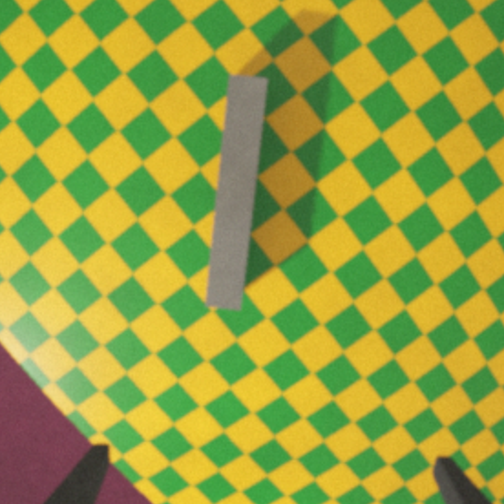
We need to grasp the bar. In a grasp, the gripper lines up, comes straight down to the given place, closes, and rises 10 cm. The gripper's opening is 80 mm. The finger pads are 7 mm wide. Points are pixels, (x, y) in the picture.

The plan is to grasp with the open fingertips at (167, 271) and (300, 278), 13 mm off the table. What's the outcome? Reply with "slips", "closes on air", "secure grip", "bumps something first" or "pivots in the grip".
secure grip
